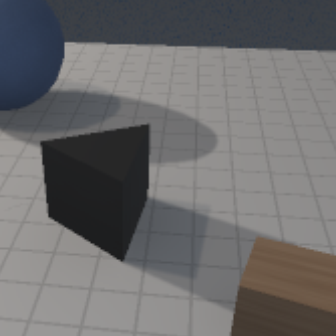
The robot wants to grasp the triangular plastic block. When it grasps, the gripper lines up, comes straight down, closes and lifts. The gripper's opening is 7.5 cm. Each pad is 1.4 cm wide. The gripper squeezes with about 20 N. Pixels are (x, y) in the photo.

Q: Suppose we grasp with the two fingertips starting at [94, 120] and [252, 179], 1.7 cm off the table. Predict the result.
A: The fingers miss it, and close on air.
